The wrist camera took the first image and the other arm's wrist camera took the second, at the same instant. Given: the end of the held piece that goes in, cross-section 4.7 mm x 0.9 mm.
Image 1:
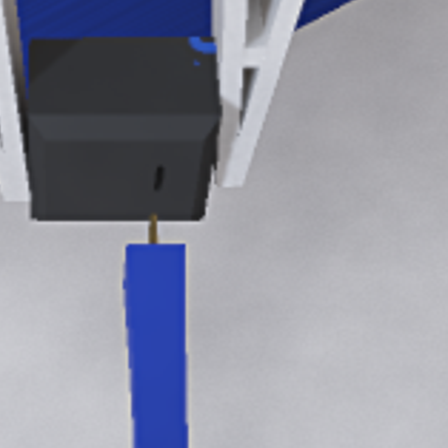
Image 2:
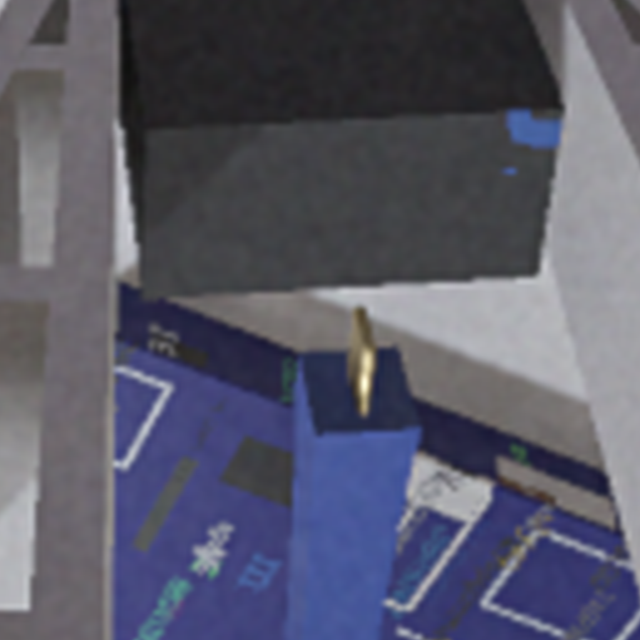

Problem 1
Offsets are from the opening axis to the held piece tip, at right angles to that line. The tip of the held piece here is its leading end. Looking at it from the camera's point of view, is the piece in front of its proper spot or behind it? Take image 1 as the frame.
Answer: front
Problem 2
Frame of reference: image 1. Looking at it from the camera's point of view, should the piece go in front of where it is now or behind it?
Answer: behind
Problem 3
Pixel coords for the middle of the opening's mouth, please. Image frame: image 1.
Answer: (159, 178)
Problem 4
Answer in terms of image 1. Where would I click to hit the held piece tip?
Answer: (152, 225)
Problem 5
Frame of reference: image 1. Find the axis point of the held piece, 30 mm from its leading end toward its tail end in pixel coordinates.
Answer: (159, 421)
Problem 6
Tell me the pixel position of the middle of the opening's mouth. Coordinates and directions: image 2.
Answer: (391, 209)
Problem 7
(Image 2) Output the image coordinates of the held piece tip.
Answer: (364, 326)
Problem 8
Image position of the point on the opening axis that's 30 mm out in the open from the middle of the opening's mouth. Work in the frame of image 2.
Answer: (356, 501)
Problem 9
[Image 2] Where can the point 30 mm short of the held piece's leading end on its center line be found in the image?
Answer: (334, 598)
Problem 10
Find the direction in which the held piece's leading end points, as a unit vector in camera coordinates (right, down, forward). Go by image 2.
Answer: [0.01, -0.80, -0.59]
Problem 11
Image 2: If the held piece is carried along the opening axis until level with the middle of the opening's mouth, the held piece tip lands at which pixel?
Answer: (376, 226)
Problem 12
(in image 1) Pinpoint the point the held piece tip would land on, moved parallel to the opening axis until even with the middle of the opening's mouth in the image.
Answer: (150, 170)
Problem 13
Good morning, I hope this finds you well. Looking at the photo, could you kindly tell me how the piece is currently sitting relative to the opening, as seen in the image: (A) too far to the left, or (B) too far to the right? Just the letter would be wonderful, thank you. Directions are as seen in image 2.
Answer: A
